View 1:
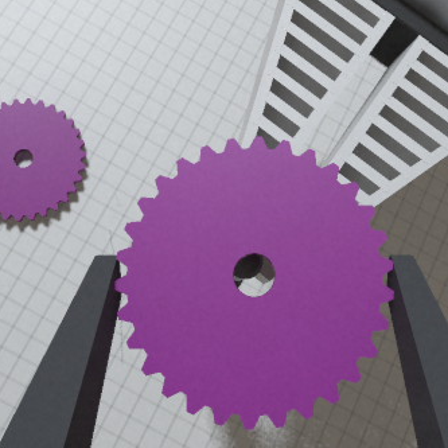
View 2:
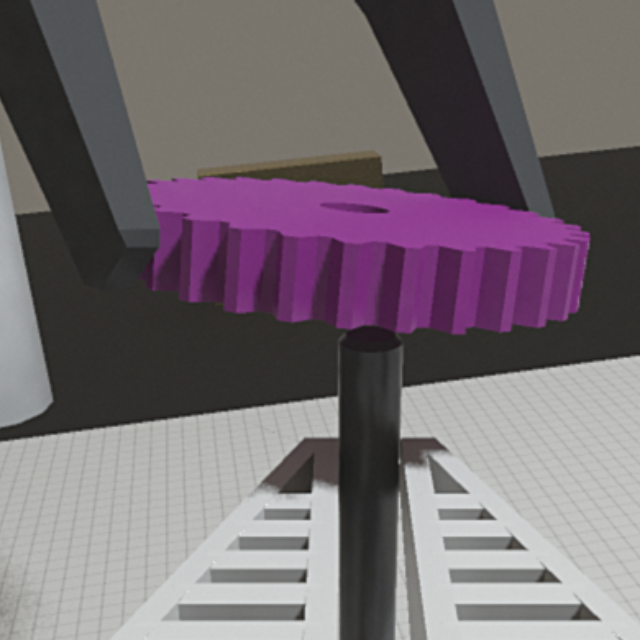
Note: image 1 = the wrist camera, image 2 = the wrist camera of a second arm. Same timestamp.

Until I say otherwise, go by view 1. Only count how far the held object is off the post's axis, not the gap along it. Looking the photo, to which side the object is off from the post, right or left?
Right
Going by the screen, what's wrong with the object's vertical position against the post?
It's low
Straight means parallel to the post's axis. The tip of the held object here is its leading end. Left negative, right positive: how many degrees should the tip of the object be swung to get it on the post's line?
-7°
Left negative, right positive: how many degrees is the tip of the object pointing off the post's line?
7°
